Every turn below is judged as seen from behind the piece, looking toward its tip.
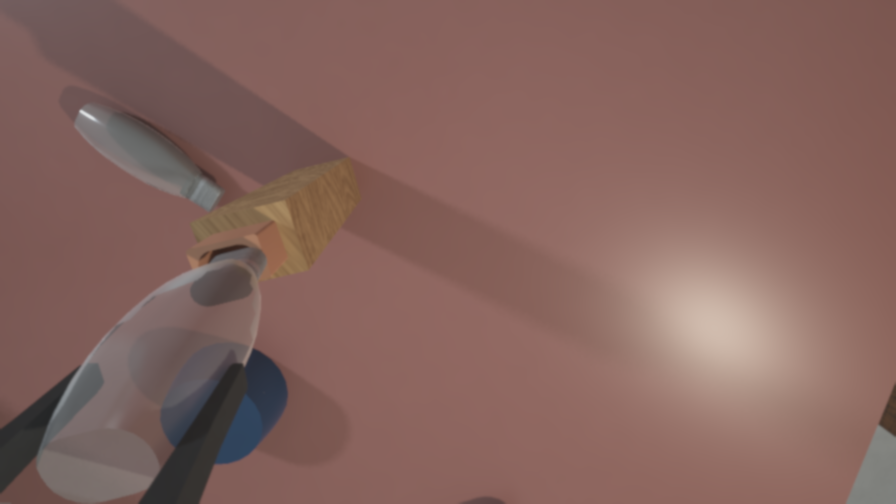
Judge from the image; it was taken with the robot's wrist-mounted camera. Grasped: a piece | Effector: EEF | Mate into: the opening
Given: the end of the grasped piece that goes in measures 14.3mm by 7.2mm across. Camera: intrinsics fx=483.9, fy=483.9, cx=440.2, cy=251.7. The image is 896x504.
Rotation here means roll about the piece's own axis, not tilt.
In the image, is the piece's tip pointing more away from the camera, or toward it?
away

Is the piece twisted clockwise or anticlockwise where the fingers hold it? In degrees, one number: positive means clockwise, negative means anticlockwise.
-12

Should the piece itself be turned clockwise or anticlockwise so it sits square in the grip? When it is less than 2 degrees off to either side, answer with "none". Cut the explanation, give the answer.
clockwise
